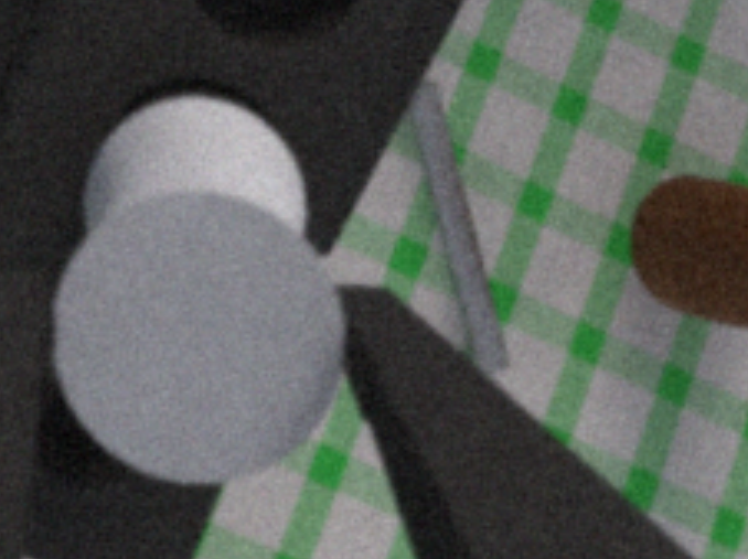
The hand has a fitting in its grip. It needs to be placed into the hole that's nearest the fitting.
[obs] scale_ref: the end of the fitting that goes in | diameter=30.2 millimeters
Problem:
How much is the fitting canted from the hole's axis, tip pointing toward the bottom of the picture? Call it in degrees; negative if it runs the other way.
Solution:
-1

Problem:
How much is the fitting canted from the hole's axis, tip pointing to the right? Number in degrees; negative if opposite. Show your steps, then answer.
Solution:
Tip at (193, 176)
50 mm back along its center line: (196, 271)
If it were straight, that would be at (282, 266)
The difference has a component of 84.2 px to the left
At about 7.4 px/mm, that's 84.2 / 7.4 = 11.4 mm
Its tail end leans asin(11.4 / 50) = 13° that way, so its tip points to the right
So: +13

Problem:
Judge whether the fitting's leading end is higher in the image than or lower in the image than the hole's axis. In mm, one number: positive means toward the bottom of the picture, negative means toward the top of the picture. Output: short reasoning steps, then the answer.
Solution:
Tip at (193, 176), hole at (191, 173)
Gap along the axis ≈ 3.4 mm
Pushed straight in, it lands at (189, 171)
Its miss has a component of 1.6 px toward the top of the picture
Scale that way ≈ 5.98 px/mm
Offset = 1.6 / 5.98 = 0.3 mm
So: -0.3

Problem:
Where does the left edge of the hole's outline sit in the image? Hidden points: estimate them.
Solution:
(99, 176)

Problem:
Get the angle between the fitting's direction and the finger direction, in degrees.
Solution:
3°

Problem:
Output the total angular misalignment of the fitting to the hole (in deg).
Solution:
13°
